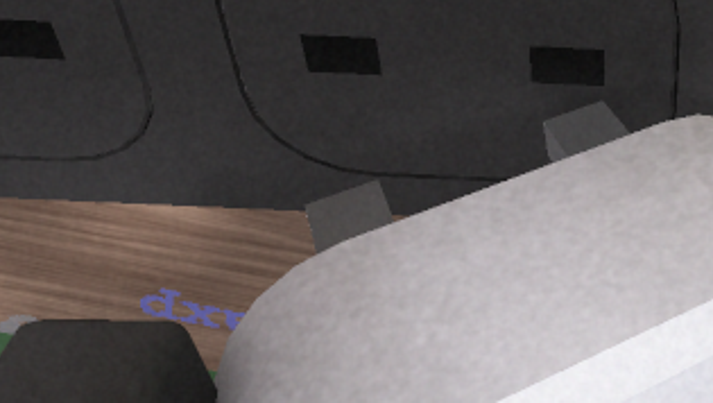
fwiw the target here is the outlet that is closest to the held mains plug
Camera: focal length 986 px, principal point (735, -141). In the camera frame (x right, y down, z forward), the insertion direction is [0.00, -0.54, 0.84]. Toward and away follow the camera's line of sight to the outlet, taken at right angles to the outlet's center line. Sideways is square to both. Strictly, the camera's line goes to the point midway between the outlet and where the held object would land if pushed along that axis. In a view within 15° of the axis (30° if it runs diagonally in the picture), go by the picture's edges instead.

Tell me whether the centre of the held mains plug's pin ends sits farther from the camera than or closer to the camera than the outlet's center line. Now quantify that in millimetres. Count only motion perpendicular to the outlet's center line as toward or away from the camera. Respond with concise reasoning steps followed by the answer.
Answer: Leading end at (465, 164), outlet at (454, 60)
Gap along the axis ≈ 7.3 mm
Pushed straight in, it lands at (482, 107)
Its miss has a component of 38.1 px farther from the camera
Scale that way ≈ 7.09 px/mm
Offset = 38.1 / 7.09 = 5.4 mm
So: 5.4 mm farther
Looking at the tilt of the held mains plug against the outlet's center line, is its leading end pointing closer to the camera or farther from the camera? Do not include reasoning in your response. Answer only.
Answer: farther
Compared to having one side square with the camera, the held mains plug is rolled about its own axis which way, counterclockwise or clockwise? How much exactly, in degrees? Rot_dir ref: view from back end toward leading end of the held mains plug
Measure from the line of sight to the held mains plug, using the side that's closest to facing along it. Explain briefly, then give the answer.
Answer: Across its leading end, its midline runs from (308, 220) to (602, 115)
Square to the camera, that would run from (320, 249) to (595, 87)
So it's rolled about 14° clockwise
So: 14 deg clockwise
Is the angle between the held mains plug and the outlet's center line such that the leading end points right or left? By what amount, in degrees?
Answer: 23 deg left
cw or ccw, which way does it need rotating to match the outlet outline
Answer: cw
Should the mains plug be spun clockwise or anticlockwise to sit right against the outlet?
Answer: clockwise
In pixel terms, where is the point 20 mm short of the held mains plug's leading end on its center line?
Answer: (534, 295)
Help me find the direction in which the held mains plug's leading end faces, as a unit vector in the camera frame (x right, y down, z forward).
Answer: [-0.50, -0.26, 0.83]
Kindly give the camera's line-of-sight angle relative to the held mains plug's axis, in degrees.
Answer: 35
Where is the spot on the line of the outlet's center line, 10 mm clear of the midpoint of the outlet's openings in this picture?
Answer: (428, 139)
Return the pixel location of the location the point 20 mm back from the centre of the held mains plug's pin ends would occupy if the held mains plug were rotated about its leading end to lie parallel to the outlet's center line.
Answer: (406, 367)
